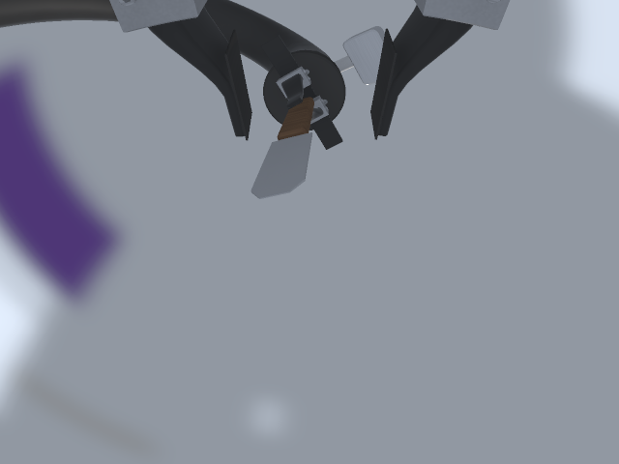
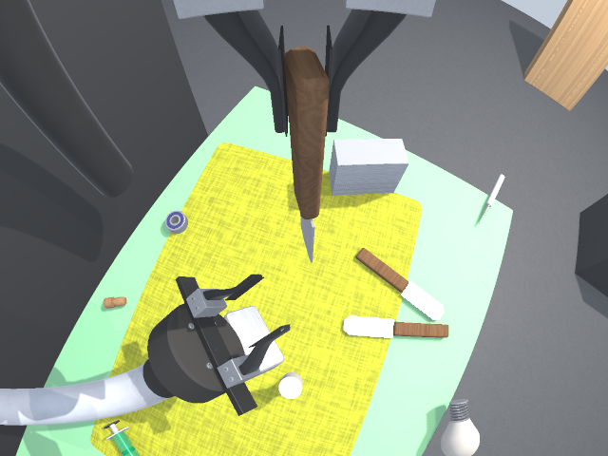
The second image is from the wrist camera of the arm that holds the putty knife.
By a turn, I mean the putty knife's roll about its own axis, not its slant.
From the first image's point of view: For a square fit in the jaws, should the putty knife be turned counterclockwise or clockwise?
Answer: Counterclockwise

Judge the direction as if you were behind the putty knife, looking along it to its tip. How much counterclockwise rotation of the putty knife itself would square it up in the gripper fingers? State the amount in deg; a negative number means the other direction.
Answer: -15
